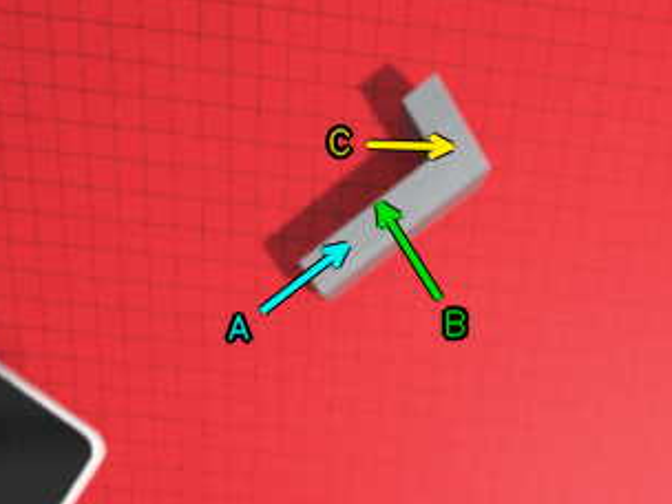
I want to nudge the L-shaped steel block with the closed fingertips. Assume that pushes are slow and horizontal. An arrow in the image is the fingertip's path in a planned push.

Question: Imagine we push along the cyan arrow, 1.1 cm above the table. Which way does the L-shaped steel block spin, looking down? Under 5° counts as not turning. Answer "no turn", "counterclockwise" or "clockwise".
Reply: no turn
